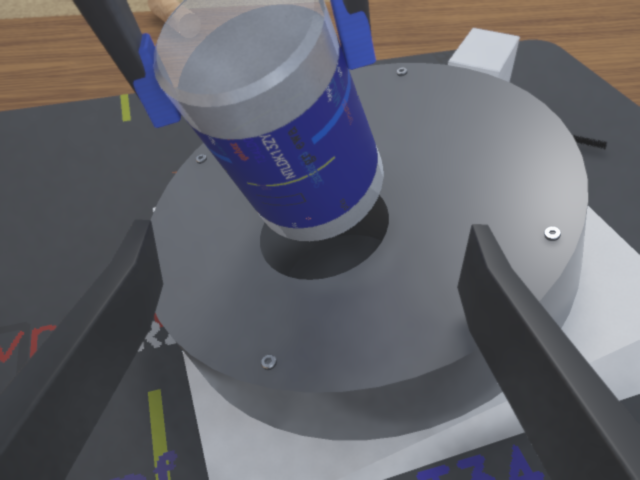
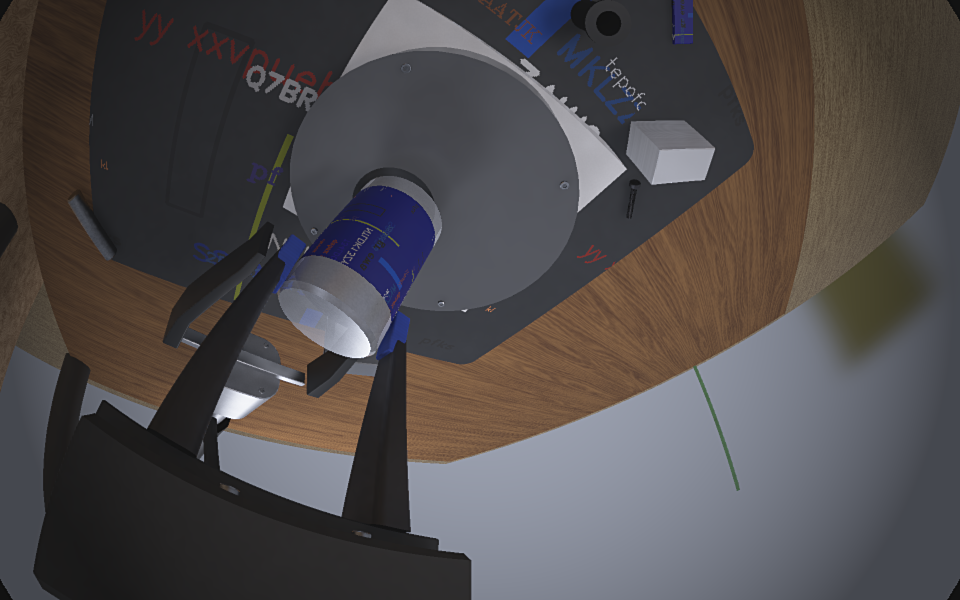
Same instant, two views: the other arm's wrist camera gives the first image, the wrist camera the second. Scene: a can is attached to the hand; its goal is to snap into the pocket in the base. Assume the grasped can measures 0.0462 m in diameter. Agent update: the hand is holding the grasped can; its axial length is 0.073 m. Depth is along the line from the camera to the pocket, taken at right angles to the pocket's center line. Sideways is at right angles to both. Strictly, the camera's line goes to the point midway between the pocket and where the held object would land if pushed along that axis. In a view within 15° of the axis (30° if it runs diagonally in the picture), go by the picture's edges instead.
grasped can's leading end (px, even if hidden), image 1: [319, 184]
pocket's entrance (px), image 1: [323, 226]
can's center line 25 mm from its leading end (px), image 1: [296, 142]
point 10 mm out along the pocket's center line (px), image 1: [315, 207]
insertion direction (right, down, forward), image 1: [0.25, 0.65, 0.72]
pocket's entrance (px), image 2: [392, 206]
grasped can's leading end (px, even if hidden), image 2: [401, 213]
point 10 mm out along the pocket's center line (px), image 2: [387, 216]
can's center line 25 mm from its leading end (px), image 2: [377, 244]
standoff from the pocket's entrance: 12.1 mm
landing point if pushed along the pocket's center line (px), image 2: [406, 201]
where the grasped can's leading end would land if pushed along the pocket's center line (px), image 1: [328, 208]

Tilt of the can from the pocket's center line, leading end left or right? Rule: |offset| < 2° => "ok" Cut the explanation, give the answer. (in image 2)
right

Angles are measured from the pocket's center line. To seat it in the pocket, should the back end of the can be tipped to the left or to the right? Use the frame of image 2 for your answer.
right

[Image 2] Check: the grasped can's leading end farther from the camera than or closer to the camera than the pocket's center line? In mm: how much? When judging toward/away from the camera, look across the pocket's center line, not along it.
6.8 mm closer

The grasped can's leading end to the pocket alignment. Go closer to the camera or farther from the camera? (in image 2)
farther

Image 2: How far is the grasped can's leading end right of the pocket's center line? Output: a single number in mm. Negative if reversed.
5.5

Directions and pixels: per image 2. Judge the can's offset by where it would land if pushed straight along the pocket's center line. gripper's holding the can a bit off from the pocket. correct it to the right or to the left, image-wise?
to the left

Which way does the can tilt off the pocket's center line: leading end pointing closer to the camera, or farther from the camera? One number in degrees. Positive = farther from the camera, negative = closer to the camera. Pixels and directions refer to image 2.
-11

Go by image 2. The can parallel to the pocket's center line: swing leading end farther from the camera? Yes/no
yes
